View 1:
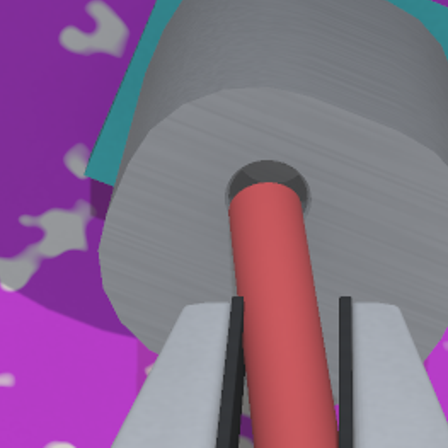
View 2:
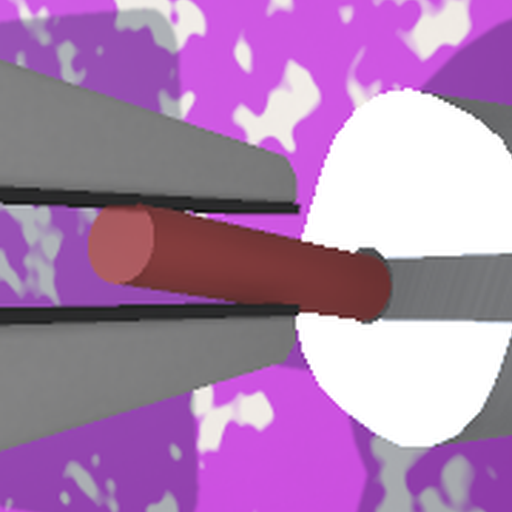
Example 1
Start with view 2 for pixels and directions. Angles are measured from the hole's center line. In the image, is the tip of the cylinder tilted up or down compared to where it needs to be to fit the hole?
down

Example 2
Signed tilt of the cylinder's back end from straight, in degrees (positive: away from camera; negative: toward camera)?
-14°

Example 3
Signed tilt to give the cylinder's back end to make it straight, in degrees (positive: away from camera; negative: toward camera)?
+14°

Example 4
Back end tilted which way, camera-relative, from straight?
Toward the camera.
